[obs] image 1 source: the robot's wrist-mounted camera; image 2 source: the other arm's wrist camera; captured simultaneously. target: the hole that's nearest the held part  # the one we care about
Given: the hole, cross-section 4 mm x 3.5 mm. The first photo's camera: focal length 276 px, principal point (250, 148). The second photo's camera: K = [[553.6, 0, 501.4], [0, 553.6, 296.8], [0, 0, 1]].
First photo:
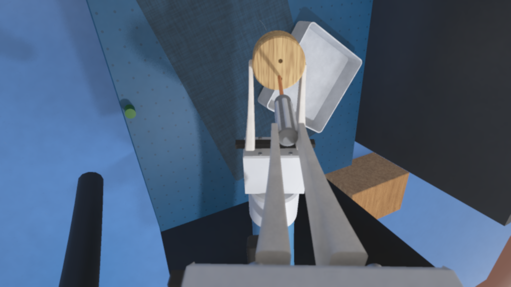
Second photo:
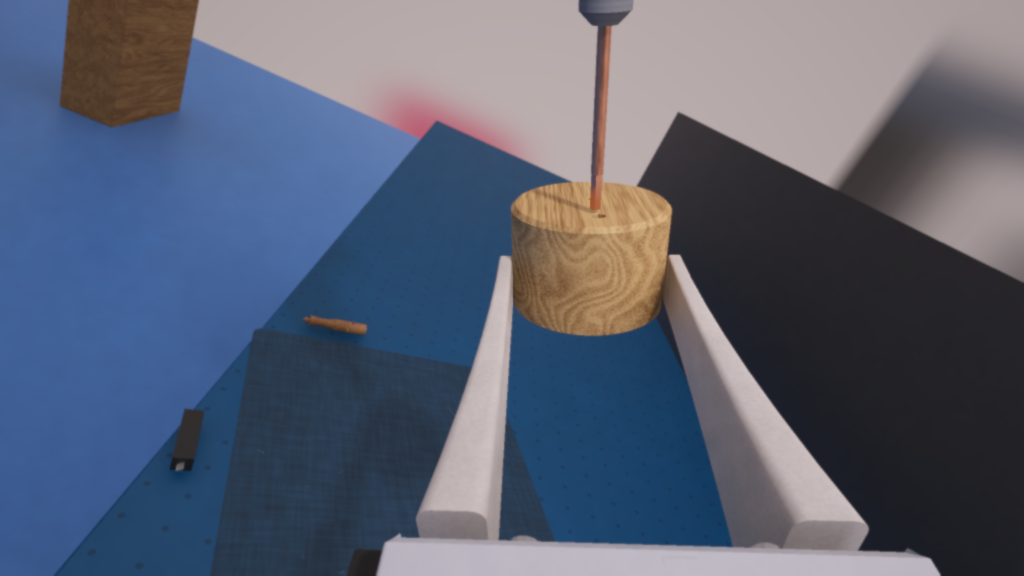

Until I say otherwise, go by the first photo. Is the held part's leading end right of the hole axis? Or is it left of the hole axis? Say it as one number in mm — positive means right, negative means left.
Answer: 0
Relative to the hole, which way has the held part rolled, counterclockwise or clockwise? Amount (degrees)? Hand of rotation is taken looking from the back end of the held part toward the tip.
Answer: Hard to tell from this view: somewhere between 36° clockwise and 7° counterclockwise. A closer look or another angle would help.
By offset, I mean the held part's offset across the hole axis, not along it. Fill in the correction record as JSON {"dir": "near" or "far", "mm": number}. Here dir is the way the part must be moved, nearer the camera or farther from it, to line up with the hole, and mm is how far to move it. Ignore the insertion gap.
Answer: {"dir": "far", "mm": 3}
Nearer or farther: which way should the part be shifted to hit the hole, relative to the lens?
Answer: Farther
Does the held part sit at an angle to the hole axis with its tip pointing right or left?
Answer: right
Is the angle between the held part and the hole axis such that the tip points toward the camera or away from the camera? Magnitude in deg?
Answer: 5° toward
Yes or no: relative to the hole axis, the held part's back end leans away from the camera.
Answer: yes
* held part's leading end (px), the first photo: (279, 76)
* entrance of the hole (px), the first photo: (279, 79)
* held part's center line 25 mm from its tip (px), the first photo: (280, 88)
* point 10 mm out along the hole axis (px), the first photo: (280, 82)
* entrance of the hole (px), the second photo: (598, 215)
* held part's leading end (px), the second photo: (595, 208)
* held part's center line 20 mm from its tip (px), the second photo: (599, 135)
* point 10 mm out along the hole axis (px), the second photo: (600, 179)
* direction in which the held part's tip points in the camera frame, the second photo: [0.04, 0.84, 0.54]
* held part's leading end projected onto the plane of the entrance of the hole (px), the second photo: (595, 212)
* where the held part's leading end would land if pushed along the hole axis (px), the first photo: (279, 76)
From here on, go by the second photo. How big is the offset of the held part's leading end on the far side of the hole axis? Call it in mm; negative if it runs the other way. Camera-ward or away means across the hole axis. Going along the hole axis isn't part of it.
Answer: 2
